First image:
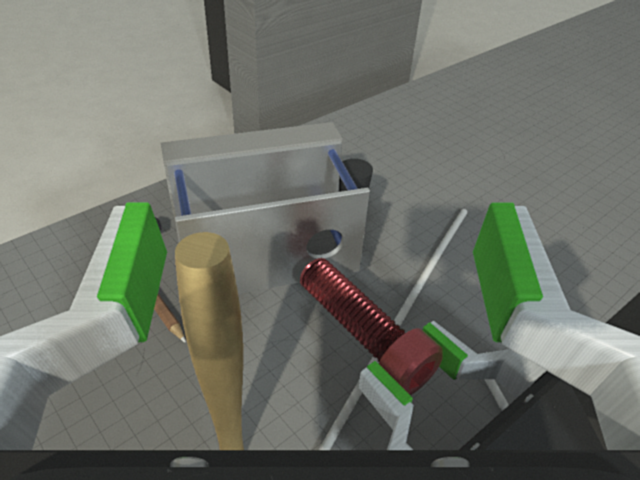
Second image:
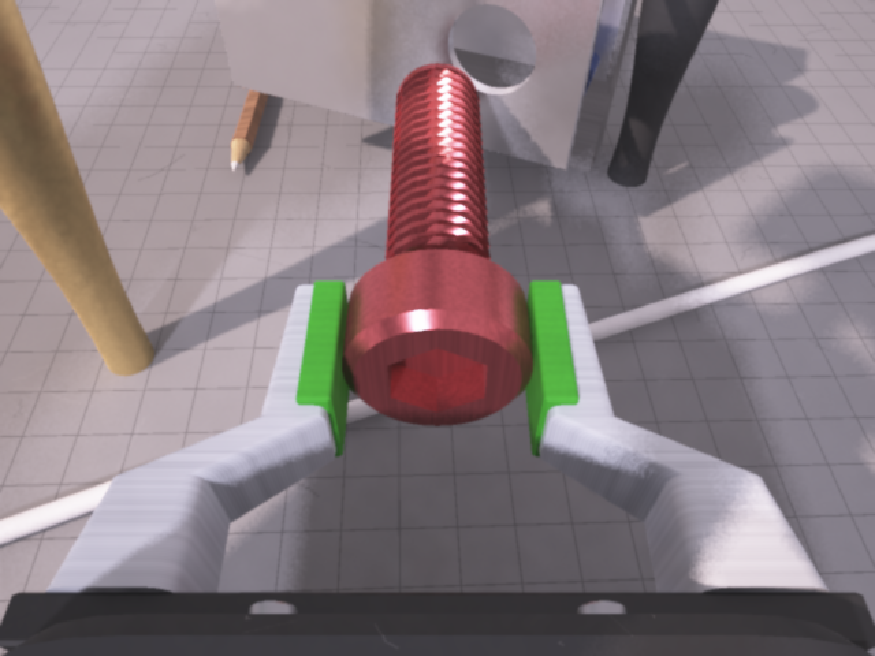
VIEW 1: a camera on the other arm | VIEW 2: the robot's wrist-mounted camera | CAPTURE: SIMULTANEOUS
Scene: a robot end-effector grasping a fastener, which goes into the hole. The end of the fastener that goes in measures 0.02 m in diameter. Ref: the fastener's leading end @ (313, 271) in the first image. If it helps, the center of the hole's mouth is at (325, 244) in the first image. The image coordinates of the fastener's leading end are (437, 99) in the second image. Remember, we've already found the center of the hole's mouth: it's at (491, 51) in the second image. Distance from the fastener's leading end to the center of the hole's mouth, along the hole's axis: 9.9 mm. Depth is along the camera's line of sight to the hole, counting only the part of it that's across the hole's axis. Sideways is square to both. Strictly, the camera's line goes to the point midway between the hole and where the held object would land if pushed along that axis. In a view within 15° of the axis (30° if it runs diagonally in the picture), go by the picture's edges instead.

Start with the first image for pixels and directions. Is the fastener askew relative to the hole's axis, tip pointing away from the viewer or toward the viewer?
Toward
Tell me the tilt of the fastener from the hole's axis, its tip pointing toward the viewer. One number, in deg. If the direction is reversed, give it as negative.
7.3
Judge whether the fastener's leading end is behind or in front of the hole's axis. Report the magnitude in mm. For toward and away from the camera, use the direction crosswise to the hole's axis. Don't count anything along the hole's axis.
5.8 mm behind
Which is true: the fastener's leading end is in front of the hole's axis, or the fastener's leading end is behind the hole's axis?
Behind
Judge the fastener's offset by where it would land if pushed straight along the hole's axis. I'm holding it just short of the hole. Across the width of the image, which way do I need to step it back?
To the right.
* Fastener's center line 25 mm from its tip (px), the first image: (343, 299)
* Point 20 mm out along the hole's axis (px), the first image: (336, 269)
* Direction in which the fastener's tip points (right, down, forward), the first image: [-0.62, -0.55, 0.56]
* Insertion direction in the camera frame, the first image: [-0.29, -0.65, 0.70]
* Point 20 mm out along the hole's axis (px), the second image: (461, 94)
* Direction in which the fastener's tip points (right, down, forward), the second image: [0.00, -0.77, 0.64]
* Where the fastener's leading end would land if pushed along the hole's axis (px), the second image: (452, 79)
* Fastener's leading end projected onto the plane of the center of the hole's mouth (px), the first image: (308, 259)
